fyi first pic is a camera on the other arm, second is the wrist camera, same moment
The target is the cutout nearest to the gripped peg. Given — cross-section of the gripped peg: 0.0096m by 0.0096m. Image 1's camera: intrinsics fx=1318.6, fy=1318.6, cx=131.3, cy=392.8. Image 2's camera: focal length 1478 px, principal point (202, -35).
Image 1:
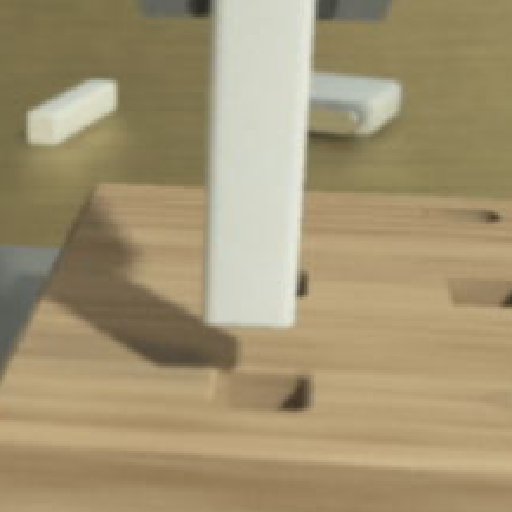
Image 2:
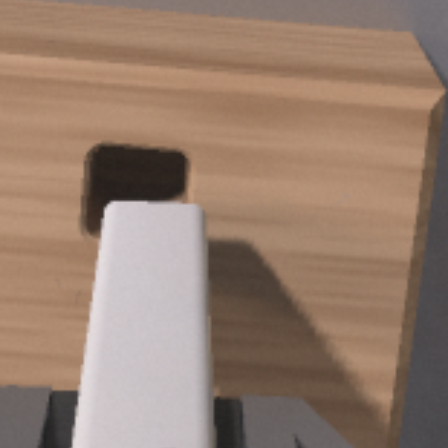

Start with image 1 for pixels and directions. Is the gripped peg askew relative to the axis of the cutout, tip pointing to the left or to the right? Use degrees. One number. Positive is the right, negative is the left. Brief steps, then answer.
Tip at (246, 312)
30 mm back along its center line: (260, 22)
If it were straight, that would be at (260, 22)
The difference has a component of 0.0 px to the right
At about 10.44 px/mm, that's 0.0 / 10.44 = 0.0 mm
Its rear end leans asin(0.0 / 30) = 0° that way
Final answer: 0
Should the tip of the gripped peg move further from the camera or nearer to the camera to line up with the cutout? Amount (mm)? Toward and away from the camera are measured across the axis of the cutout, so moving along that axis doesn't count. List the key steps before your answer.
Image 1: tip at (246, 312), cutout at (260, 386)
Image 2: tip at (153, 247), cutout at (137, 197)
Let g be the gap along the axis, d the offset away from image 1's camera, and s the offset to the right in image 1
s ≈ -1.9 mm
In image 1 it looks 7.8 mm out along the axis: 0.9 g + 0.43 d = 7.8
In image 2 it looks 4.5 mm out along the axis: 0.37 g + 0.93 d + 0.01 s = 4.5
Solving: g = 7.8 mm, d = 1.7 mm
Final answer: Nearer, 1.7 mm
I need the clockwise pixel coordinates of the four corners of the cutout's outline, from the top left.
(217, 364), (307, 369), (307, 409), (211, 404)
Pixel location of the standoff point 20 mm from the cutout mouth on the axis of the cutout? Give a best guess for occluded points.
(270, 207)
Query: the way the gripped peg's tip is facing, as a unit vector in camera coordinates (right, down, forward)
[-0.01, 0.90, 0.43]
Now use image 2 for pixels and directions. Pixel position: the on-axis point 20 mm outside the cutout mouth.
(130, 283)
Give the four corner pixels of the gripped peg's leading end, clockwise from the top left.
(109, 203), (201, 207), (196, 291), (106, 287)
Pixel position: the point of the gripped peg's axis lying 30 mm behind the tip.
(145, 410)
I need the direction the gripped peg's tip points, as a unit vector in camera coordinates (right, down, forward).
[-0.01, -0.22, 0.98]
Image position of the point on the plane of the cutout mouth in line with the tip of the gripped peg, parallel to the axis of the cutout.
(155, 216)
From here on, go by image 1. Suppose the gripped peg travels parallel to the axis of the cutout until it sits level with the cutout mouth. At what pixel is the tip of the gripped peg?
(243, 378)
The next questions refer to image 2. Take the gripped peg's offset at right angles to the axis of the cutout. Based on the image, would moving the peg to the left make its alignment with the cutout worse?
No
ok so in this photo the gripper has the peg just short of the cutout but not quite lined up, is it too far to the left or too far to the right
too far to the right
